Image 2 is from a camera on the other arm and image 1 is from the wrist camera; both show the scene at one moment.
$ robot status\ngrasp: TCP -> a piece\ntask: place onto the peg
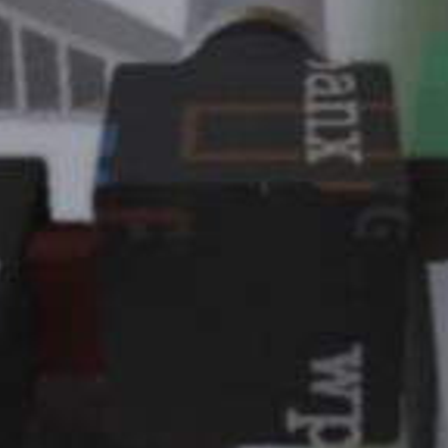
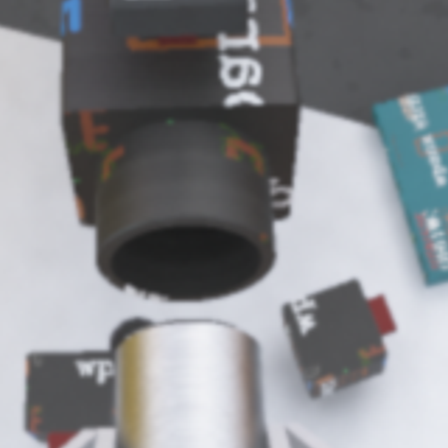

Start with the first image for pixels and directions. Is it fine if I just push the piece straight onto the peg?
Yes. It's lined up and straight, so guide it straight on.
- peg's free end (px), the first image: (255, 79)
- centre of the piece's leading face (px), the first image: (254, 126)
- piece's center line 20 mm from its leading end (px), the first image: (253, 232)
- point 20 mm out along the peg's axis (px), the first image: (253, 174)
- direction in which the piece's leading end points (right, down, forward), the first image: [-0.03, -0.38, 0.92]
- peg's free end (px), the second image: (188, 346)
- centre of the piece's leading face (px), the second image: (186, 263)
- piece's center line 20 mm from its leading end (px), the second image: (180, 119)
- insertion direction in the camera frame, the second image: [-0.01, 0.86, -0.51]
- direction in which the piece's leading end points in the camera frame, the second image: [-0.01, 0.86, -0.51]
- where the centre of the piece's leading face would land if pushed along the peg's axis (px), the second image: (188, 346)
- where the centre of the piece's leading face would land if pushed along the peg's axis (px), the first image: (255, 79)
